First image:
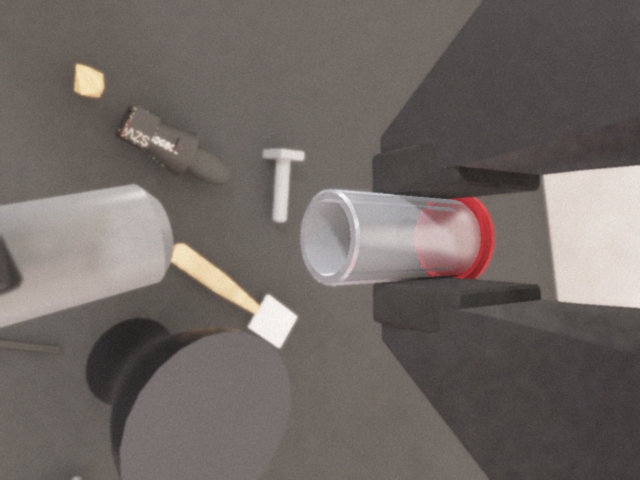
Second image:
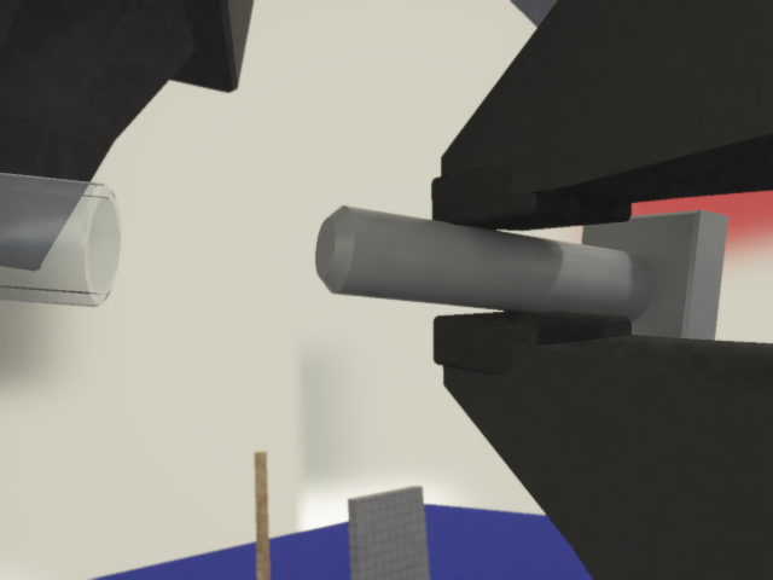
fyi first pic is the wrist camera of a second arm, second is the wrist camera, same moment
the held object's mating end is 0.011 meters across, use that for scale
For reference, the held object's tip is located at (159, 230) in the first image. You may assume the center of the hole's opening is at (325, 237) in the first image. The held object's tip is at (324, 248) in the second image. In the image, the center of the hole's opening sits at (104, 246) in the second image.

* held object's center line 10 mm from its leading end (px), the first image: (62, 252)
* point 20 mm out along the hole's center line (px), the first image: (195, 235)
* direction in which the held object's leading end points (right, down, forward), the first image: [0.78, -0.23, 0.59]
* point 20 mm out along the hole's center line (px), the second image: (280, 261)
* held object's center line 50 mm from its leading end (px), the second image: (628, 287)
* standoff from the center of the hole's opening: 25 mm
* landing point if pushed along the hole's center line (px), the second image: (105, 227)
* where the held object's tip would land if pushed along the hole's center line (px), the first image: (334, 233)
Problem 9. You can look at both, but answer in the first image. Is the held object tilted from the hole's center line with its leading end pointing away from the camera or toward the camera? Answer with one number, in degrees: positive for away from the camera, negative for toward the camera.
+1
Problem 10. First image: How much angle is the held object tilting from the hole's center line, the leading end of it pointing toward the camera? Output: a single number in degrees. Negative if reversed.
-1
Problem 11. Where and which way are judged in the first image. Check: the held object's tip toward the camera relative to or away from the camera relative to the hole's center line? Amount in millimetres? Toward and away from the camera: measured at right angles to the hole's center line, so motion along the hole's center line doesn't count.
toward, 2 mm
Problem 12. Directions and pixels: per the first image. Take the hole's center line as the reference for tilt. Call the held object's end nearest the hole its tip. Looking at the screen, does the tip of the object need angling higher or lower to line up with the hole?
Lower
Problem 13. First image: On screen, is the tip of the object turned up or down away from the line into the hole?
up
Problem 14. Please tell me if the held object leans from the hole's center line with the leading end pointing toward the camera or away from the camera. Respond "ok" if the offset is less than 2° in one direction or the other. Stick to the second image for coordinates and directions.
toward
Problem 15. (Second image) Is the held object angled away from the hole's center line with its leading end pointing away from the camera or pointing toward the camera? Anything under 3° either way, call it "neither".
toward
